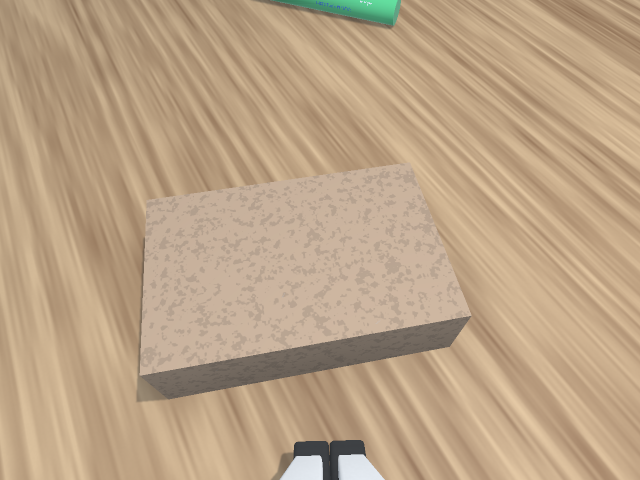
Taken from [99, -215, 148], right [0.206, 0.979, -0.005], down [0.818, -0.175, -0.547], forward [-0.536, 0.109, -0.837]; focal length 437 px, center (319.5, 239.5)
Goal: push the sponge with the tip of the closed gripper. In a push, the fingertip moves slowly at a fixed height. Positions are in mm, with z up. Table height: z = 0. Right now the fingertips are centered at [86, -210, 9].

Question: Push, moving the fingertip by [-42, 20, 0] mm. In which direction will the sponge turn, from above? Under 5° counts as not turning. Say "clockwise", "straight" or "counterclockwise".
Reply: counterclockwise
